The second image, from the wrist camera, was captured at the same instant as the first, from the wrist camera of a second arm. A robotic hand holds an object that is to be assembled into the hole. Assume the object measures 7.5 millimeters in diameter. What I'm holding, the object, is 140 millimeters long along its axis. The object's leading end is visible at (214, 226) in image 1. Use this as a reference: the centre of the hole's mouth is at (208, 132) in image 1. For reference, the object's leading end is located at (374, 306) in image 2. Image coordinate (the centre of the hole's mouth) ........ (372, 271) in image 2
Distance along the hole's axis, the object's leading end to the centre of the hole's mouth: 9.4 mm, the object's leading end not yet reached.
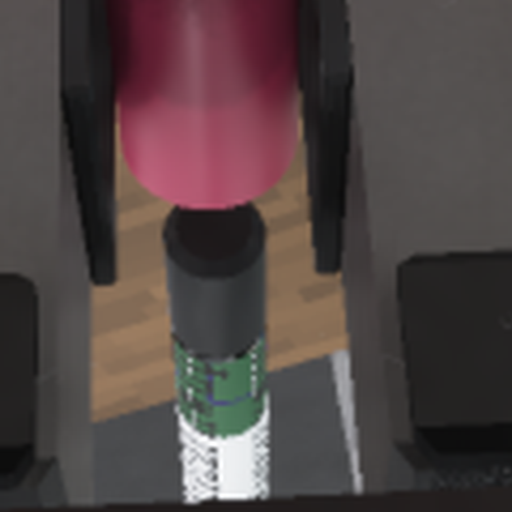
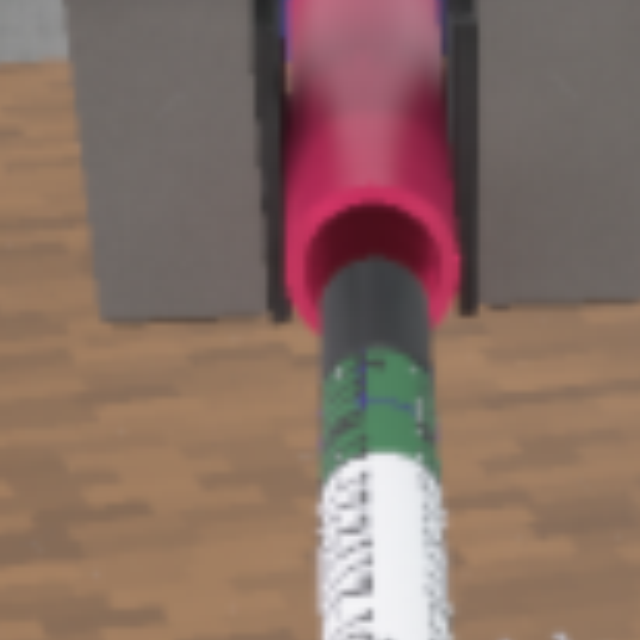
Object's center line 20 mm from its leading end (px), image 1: (220, 354)
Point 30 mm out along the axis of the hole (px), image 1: (218, 336)
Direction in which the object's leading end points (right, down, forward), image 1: [-0.04, -0.64, -0.77]
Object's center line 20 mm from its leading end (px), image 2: (379, 451)
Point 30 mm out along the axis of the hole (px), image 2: (380, 484)
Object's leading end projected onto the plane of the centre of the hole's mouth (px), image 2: (372, 244)
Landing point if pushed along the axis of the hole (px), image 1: (210, 156)
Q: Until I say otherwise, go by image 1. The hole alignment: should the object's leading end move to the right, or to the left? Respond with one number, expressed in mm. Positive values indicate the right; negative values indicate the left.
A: 0
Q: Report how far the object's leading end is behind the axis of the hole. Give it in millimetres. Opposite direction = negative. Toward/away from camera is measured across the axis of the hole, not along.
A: -2
